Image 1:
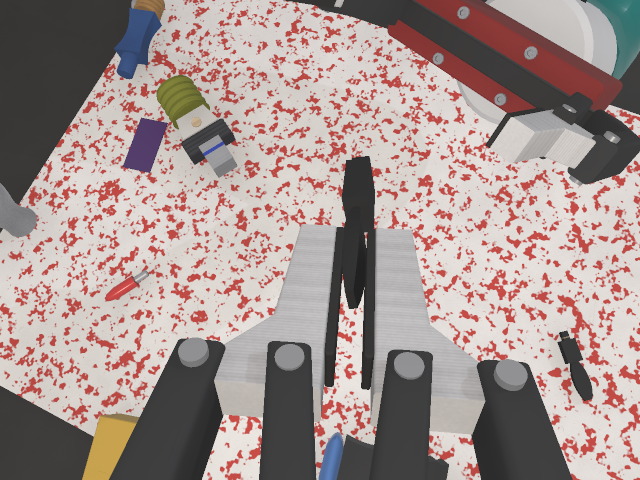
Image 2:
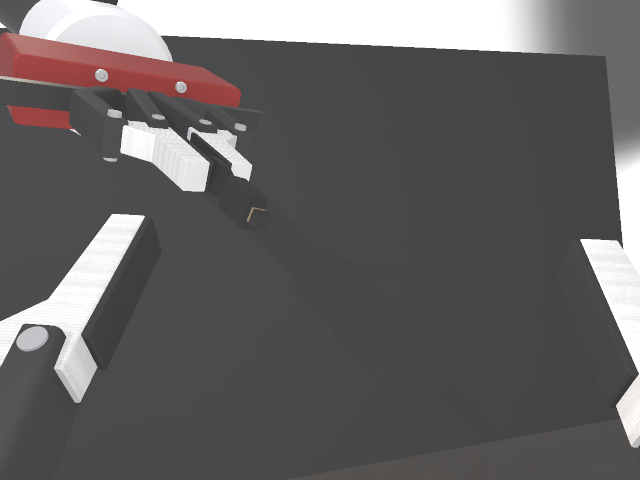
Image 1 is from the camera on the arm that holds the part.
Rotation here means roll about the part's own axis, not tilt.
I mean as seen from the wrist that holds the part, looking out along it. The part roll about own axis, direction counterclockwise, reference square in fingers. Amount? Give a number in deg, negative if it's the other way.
11
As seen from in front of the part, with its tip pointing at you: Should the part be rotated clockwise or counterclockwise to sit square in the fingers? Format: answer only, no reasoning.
Counterclockwise
